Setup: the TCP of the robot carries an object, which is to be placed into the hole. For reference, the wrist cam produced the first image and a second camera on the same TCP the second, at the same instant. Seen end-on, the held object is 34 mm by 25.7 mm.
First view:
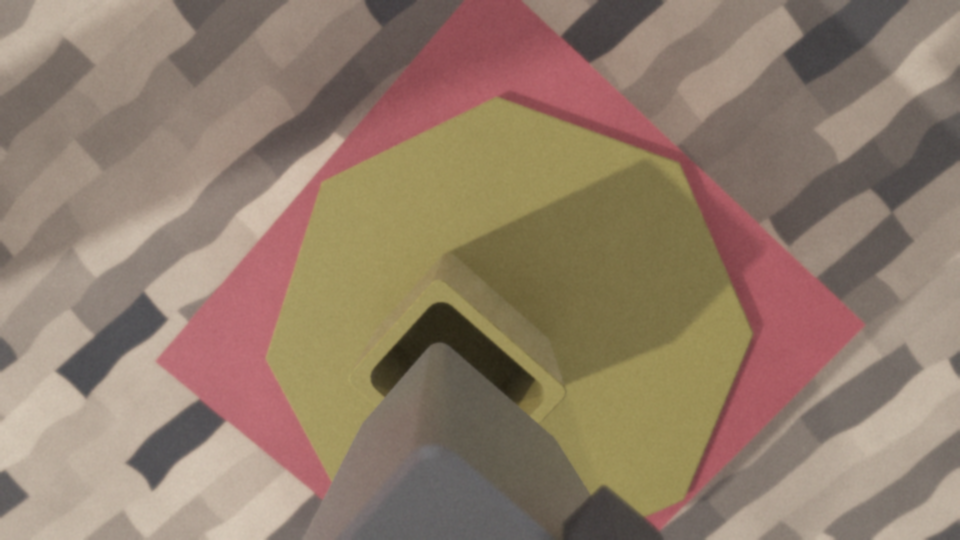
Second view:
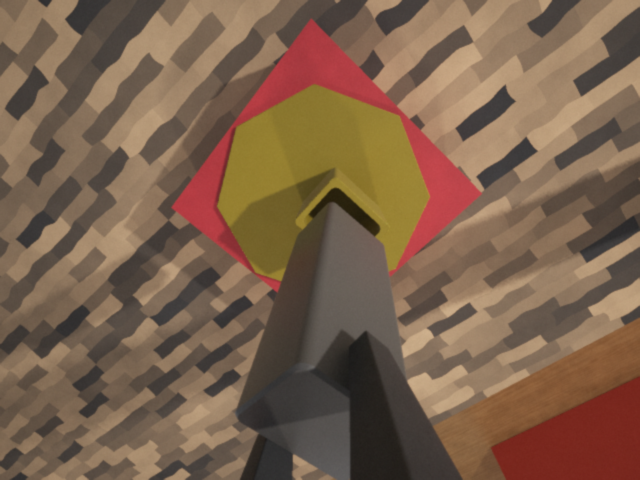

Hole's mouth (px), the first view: (457, 386)
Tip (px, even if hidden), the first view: (459, 439)
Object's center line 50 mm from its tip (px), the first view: (466, 522)
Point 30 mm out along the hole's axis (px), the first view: (452, 430)
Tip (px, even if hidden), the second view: (340, 242)
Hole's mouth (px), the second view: (342, 225)
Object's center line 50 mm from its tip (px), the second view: (334, 314)
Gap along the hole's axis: 32 mm
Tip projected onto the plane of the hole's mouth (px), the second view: (339, 223)
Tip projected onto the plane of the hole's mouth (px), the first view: (463, 390)
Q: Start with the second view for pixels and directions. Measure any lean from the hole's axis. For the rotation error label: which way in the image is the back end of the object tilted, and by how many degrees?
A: Left, 3°
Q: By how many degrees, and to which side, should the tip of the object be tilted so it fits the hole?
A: 3° to the left
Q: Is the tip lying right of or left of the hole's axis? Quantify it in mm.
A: Left, 1 mm
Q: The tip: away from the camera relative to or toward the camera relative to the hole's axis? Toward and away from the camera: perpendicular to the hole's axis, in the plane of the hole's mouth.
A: Toward
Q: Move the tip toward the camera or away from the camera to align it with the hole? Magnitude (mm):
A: Away, 1 mm
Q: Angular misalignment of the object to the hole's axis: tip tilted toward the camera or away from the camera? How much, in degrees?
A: Toward, 8°
